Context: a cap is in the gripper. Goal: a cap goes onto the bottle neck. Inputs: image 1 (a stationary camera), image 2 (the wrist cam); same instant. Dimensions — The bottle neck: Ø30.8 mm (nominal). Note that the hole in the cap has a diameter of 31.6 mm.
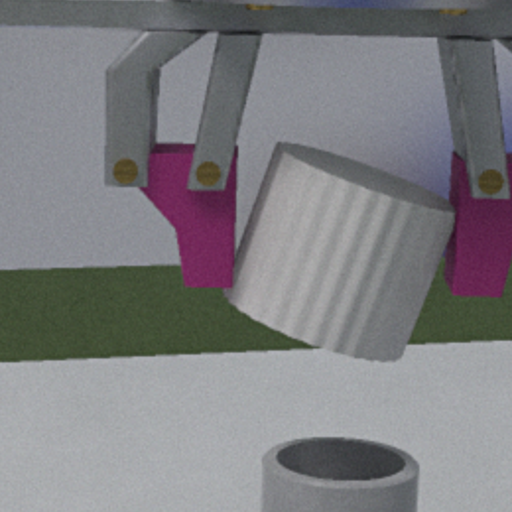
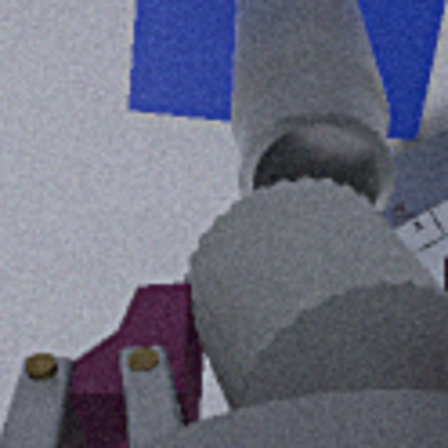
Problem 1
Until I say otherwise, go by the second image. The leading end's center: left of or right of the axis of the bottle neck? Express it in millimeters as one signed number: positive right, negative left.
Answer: -7

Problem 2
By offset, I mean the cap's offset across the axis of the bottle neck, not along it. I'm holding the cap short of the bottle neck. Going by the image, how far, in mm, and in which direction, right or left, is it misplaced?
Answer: 7 mm, left

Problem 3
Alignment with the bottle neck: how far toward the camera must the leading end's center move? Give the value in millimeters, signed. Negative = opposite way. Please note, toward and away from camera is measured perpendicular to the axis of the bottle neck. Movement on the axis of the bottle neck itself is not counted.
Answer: 0

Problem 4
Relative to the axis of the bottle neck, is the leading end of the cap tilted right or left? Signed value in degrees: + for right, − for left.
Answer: -18

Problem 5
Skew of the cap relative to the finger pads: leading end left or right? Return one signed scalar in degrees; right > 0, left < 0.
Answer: -18
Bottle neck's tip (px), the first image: [340, 459]
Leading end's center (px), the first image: [312, 322]
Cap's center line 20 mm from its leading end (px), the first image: [349, 225]
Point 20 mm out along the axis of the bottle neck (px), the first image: [345, 361]
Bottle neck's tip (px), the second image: [317, 182]
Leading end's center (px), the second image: [288, 272]
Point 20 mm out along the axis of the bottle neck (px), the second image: [324, 241]
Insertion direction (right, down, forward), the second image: [0.01, -0.37, 0.93]
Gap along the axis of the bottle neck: 27 mm
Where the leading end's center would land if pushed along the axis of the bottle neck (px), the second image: [283, 187]
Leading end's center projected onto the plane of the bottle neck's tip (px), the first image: [306, 458]
